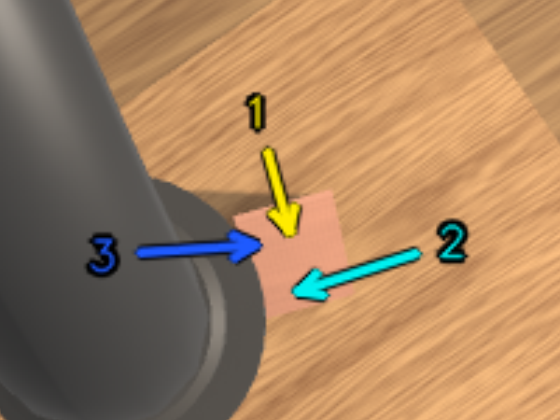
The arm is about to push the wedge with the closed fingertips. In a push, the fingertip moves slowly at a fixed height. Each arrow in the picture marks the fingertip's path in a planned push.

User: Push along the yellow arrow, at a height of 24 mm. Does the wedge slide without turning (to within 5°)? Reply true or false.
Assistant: true
